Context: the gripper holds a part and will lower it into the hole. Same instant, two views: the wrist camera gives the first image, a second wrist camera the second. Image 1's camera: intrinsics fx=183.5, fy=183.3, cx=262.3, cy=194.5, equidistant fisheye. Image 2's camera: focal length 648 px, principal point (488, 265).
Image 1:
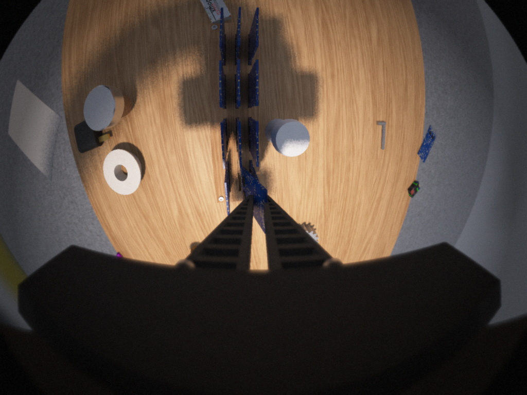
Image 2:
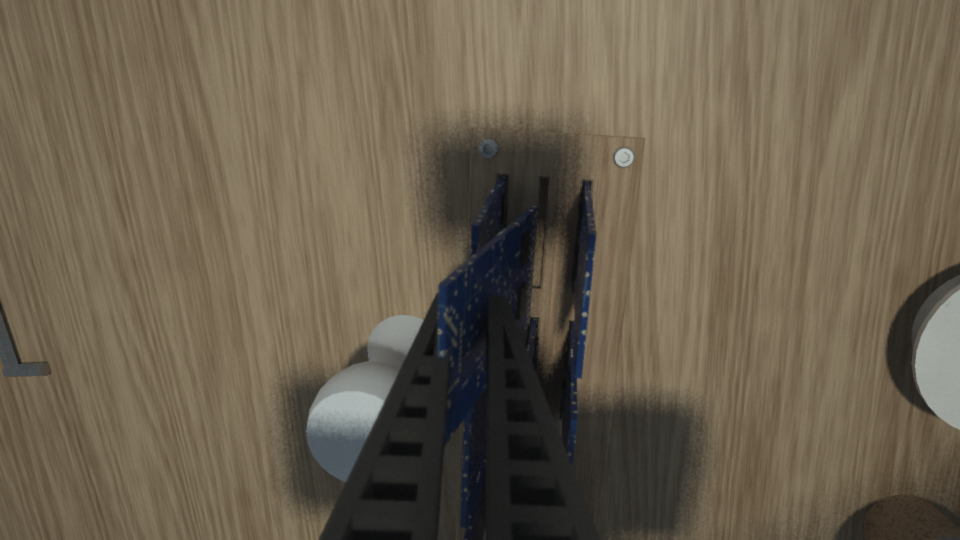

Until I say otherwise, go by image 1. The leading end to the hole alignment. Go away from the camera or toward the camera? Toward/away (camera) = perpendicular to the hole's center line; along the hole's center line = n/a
Away
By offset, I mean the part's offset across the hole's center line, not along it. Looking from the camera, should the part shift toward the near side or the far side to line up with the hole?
Far side
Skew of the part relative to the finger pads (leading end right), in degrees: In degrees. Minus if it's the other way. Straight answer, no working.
-19
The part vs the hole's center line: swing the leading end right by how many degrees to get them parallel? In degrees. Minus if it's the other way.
12
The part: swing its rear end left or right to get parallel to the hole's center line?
Left
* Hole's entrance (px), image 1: (239, 176)
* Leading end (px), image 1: (241, 181)
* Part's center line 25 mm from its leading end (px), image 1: (249, 191)
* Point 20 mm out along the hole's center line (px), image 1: (240, 183)
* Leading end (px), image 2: (531, 266)
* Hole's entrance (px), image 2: (540, 235)
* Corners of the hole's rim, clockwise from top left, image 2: (540, 178), (549, 178), (540, 289), (532, 289)
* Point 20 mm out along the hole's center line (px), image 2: (537, 254)
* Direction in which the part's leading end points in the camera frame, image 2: [0.32, -0.30, 0.90]
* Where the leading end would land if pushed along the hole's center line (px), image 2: (535, 243)
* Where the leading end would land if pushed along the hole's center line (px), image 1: (240, 173)
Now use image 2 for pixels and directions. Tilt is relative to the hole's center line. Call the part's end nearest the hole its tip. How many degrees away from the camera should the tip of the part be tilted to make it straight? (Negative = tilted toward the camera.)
3°
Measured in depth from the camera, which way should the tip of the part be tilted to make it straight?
Away from the camera
